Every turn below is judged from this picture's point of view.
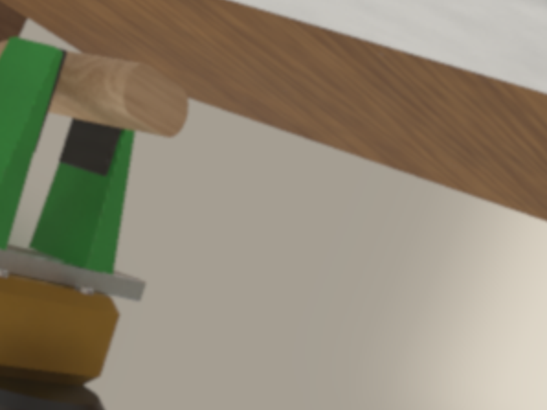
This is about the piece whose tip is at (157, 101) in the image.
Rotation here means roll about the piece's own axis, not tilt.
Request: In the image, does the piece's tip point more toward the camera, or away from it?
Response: toward
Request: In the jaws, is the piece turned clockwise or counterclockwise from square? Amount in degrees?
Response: clockwise, 6 degrees
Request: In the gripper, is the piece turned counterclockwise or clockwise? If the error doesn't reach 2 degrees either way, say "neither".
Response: clockwise
